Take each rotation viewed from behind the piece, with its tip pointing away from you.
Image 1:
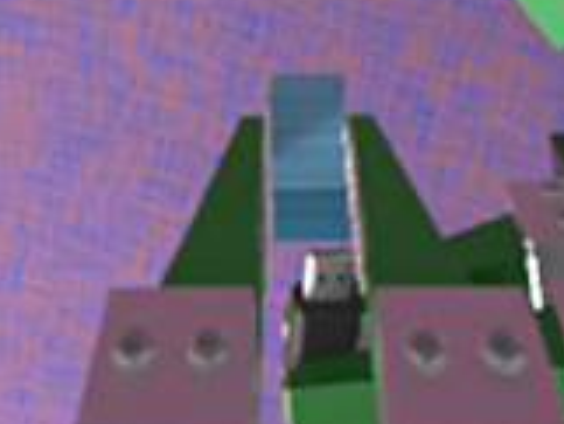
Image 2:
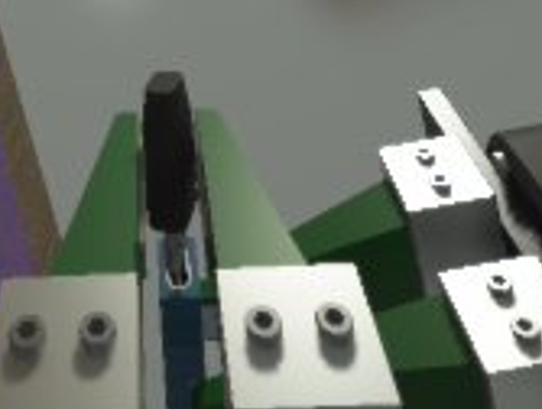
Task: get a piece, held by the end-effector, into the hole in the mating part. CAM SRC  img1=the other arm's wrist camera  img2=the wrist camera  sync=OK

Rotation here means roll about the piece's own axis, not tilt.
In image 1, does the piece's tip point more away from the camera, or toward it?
Toward

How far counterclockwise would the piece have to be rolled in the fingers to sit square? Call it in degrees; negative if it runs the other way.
15

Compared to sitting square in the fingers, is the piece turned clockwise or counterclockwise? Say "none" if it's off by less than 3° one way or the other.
Clockwise
